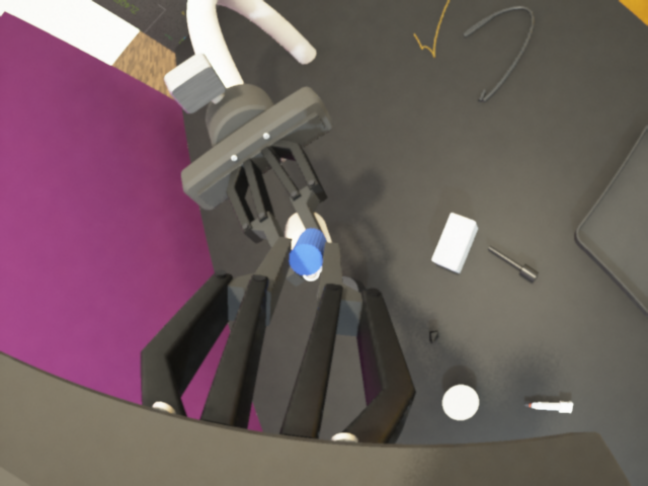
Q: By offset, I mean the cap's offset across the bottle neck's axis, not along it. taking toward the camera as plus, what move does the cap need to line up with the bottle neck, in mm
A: -23.3 mm

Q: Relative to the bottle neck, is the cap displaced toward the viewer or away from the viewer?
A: Toward the viewer

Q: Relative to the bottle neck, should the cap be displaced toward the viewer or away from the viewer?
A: Away from the viewer

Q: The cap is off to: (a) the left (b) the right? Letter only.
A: b

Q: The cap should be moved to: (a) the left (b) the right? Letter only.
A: a

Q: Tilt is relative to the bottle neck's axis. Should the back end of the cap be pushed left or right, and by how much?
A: Right, 9°

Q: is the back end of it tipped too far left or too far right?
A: left
